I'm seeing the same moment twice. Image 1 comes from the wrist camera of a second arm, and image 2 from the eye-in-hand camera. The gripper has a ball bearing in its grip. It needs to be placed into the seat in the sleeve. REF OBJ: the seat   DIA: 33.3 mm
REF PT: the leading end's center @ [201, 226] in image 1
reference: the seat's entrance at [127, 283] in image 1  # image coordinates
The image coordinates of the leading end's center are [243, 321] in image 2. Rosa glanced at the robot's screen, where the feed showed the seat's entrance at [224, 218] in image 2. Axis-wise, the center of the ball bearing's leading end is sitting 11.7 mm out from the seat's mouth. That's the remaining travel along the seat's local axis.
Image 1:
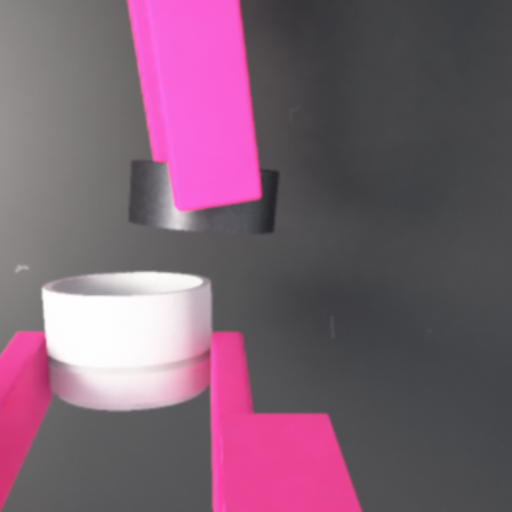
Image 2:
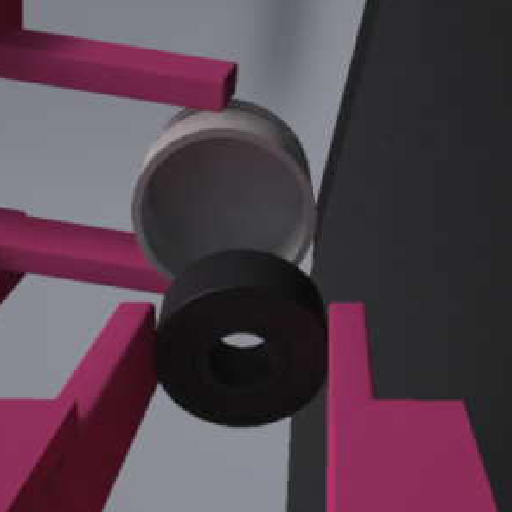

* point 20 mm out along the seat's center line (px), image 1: [123, 190]
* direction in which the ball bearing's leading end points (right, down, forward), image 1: [-0.07, 0.97, 0.23]
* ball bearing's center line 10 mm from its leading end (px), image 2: [242, 351]
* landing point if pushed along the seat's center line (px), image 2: [244, 294]
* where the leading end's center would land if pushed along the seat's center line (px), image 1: [202, 278]
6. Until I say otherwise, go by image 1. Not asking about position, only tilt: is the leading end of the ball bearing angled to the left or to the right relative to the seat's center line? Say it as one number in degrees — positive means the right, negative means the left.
-6
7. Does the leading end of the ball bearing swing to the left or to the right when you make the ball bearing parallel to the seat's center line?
right
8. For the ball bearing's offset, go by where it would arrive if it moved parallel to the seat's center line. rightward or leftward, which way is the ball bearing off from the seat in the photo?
rightward
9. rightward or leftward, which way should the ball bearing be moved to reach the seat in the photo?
leftward
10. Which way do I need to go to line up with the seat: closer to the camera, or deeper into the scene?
Closer to the camera.
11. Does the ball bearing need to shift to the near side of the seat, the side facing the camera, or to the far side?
near
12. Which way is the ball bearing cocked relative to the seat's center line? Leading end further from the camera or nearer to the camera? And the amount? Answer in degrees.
0°
